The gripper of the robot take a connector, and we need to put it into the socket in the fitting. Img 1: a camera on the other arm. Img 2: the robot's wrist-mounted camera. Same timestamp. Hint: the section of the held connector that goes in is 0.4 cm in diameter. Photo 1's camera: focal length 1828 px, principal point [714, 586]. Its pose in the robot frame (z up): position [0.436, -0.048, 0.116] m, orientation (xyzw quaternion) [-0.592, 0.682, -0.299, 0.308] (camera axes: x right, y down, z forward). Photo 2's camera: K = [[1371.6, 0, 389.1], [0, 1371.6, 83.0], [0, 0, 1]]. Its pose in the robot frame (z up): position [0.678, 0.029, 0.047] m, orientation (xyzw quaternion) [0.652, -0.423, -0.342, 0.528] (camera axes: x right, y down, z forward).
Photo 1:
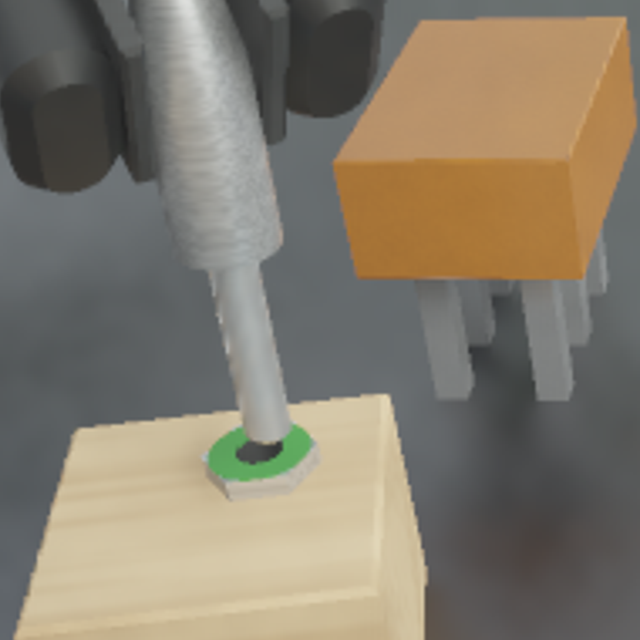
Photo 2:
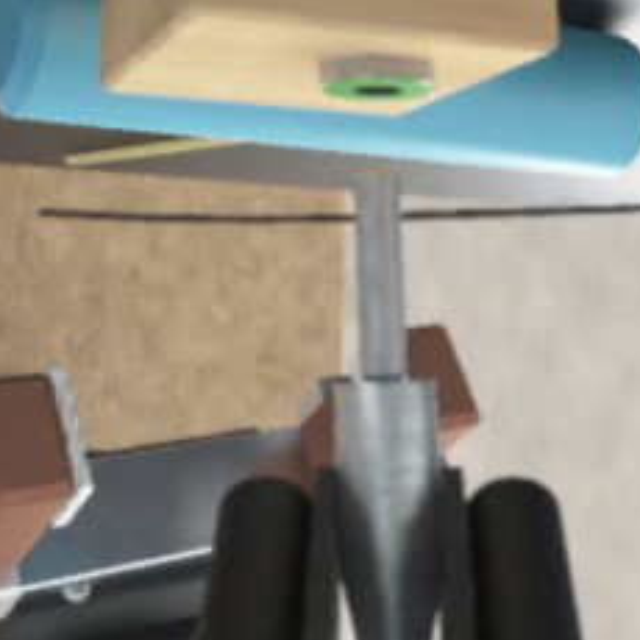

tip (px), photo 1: [269, 434]
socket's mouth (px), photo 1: [259, 450]
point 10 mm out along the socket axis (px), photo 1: [233, 355]
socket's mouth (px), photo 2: [377, 90]
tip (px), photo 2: [375, 171]
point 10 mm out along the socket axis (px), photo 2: [377, 210]
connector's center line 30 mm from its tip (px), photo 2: [390, 530]
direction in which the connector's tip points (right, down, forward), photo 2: [-0.04, -0.98, 0.21]
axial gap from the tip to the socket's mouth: 0.006 m
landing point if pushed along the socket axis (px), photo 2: [376, 106]
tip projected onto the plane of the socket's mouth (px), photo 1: [283, 489]
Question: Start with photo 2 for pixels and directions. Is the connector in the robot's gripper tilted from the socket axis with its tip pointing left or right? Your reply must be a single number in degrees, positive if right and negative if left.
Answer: -2
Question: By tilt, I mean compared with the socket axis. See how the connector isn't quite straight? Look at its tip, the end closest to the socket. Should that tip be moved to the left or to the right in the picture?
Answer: Right
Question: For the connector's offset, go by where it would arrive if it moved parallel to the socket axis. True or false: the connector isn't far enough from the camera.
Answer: False
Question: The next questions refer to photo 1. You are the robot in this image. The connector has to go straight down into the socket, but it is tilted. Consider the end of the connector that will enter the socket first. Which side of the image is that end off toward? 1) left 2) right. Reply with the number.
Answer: 1
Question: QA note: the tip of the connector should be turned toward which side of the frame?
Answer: Right
